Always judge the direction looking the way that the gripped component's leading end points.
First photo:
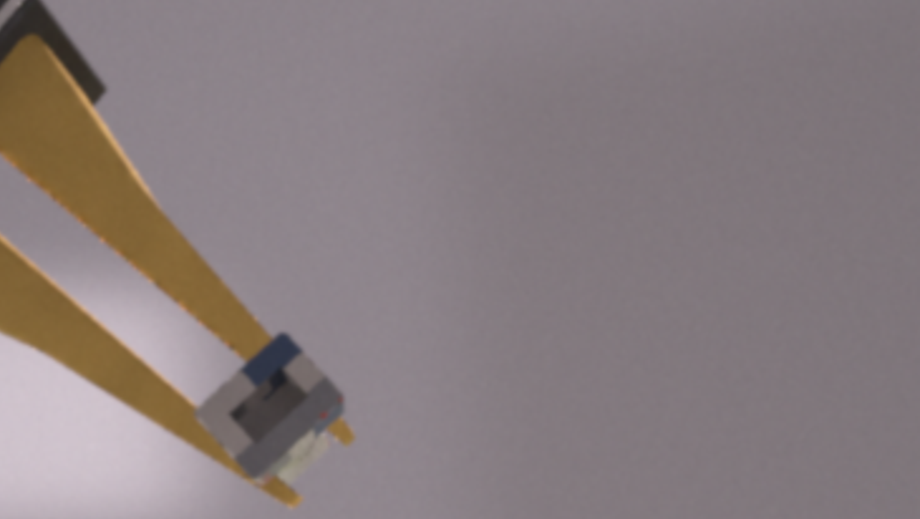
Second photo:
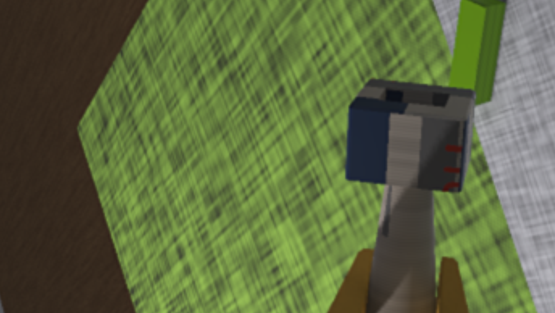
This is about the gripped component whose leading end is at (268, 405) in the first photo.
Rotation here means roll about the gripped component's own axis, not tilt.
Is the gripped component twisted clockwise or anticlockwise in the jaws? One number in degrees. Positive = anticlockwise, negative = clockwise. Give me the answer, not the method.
7

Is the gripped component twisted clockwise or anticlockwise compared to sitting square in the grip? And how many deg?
7° anticlockwise

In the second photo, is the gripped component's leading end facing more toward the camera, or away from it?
Toward
